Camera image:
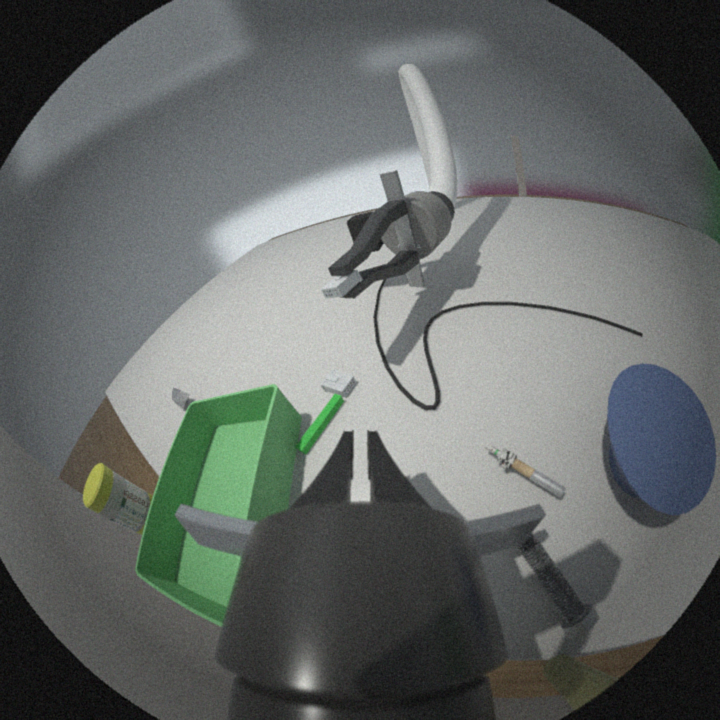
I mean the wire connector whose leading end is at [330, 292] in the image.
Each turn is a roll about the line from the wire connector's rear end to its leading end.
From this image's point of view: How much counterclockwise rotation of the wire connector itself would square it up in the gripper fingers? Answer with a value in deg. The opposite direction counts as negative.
-9
